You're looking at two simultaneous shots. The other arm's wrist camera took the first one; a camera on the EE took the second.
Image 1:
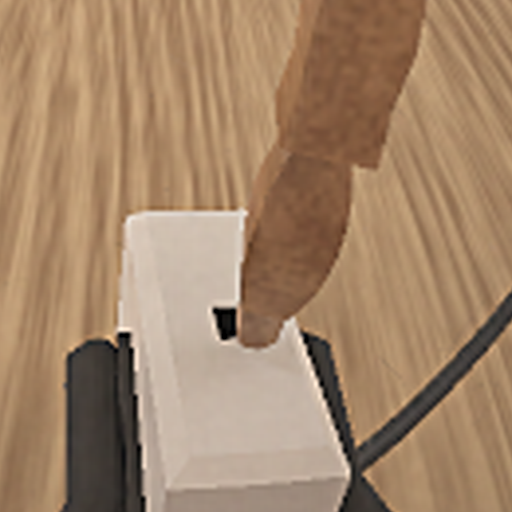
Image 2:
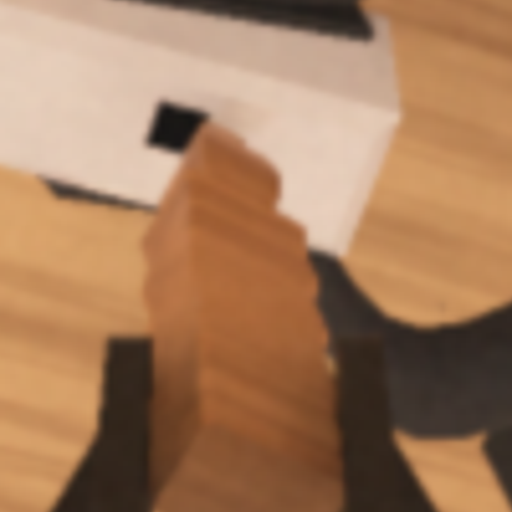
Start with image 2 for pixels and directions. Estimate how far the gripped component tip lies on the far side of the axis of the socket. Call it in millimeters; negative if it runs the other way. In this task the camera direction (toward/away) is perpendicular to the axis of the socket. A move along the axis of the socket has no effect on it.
0.7

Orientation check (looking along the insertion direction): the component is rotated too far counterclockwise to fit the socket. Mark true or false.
False

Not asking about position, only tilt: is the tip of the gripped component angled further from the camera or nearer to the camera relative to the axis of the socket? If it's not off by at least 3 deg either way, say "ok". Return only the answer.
further

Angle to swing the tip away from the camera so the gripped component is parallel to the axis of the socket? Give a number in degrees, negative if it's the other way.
-8

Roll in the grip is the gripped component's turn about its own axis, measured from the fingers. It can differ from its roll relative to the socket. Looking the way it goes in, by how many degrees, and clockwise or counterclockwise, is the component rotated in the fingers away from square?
It's rotated 30° clockwise away from square.

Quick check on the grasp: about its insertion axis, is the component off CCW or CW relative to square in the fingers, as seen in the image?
CW

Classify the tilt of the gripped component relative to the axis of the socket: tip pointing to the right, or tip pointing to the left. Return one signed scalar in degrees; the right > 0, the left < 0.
-2
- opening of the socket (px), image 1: (240, 321)
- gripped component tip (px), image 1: (250, 341)
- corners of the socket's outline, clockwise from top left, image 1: (214, 308), (258, 306), (268, 335), (222, 337)
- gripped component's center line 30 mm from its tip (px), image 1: (354, 29)
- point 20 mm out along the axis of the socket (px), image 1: (271, 131)
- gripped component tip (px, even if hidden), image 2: (214, 139)
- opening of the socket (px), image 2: (177, 129)
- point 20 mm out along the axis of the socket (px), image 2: (174, 254)
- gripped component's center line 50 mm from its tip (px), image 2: (242, 410)
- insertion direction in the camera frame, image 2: [-0.01, -0.57, 0.82]
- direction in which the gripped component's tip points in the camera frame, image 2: [-0.05, -0.45, 0.89]
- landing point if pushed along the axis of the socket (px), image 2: (214, 137)
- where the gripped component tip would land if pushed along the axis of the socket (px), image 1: (249, 344)

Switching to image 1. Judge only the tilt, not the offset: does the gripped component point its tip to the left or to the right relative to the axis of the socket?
left

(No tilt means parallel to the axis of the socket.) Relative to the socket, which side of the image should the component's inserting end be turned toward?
Right

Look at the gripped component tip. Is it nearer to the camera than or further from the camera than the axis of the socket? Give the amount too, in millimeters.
nearer, 3.0 mm
